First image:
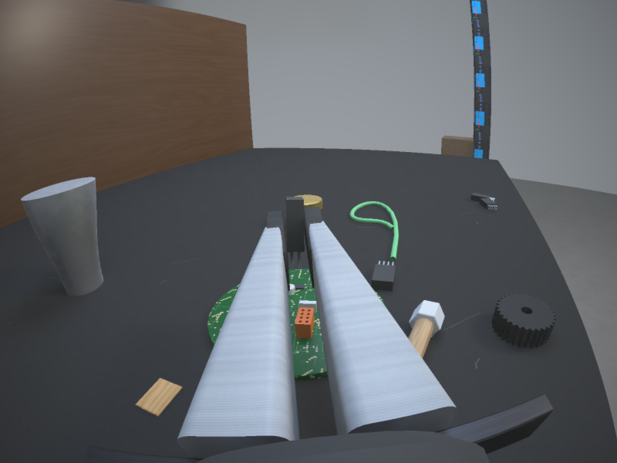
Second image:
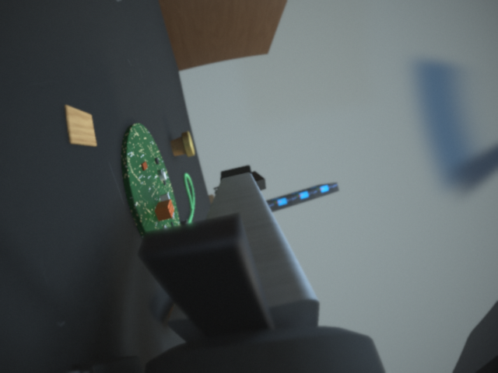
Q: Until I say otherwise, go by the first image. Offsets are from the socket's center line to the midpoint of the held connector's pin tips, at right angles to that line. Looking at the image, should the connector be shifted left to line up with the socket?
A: No
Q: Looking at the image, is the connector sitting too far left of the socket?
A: Yes
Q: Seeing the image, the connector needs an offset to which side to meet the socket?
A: The right
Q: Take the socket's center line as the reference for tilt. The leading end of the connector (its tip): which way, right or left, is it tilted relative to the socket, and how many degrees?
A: Left, 2°
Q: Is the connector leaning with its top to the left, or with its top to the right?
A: Top to the right
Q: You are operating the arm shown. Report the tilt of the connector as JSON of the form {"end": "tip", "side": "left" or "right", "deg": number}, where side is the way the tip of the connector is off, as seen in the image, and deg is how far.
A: {"end": "tip", "side": "left", "deg": 2}
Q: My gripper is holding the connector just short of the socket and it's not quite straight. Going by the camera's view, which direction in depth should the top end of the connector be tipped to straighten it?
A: Toward the camera
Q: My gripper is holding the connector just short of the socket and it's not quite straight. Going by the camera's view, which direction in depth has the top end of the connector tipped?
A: Away from the camera
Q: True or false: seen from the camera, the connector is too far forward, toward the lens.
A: True
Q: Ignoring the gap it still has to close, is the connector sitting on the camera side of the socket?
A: Yes
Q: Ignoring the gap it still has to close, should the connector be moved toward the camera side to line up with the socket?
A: No
